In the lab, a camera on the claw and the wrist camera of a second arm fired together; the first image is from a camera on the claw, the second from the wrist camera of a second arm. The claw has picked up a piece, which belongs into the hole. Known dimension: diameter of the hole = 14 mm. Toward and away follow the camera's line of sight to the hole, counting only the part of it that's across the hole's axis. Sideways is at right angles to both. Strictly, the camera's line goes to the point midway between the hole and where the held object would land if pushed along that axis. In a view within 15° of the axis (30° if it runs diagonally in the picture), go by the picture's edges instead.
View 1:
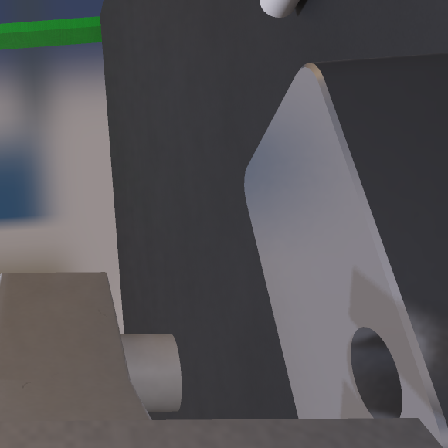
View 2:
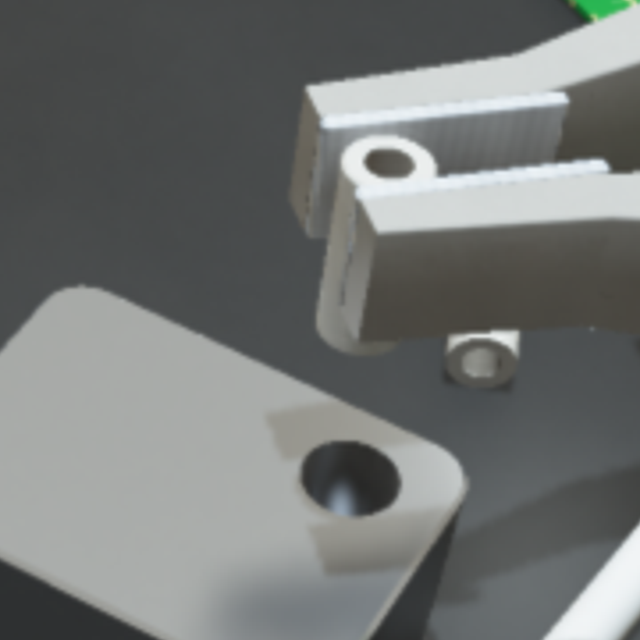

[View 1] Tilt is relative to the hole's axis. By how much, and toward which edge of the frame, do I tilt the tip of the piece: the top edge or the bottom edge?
2.9° toward the top edge

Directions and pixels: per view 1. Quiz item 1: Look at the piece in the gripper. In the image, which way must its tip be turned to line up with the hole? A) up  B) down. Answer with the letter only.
A
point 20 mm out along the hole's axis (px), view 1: (240,384)

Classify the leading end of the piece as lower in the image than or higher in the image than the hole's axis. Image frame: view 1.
higher
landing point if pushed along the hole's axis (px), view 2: (325,480)
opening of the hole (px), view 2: (350,478)
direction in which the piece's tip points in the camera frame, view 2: [-0.06, 0.65, 0.76]
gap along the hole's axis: 29.3 mm
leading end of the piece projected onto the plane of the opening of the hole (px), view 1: (362,359)
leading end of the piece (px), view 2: (360,325)
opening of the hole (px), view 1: (374,375)

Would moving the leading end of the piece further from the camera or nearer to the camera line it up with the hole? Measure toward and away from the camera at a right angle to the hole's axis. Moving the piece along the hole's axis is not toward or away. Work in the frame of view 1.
nearer

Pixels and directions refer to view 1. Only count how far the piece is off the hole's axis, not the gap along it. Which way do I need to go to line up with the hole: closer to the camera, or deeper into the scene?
Closer to the camera.
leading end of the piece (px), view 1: (173,372)
